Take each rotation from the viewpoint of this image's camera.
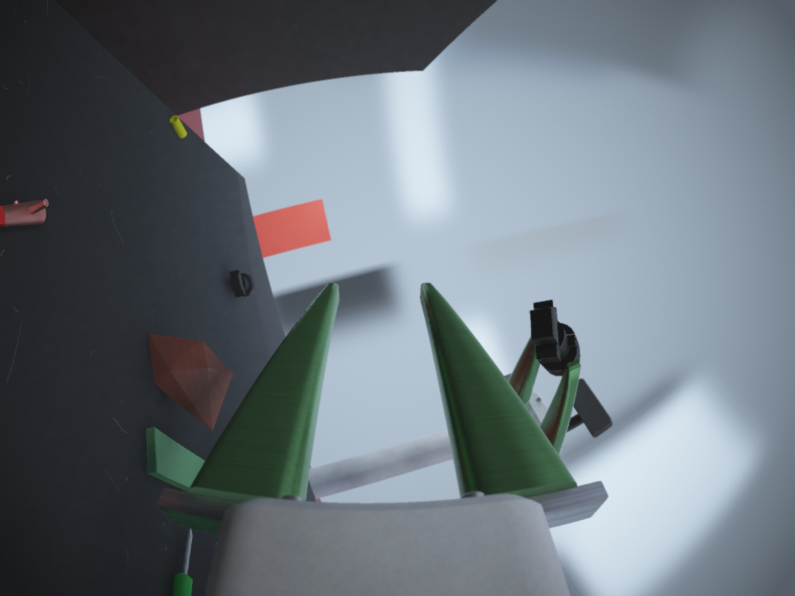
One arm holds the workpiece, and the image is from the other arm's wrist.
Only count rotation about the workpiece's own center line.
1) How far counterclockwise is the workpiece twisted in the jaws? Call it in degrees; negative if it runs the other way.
-31

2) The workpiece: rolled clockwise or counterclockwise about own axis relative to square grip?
clockwise
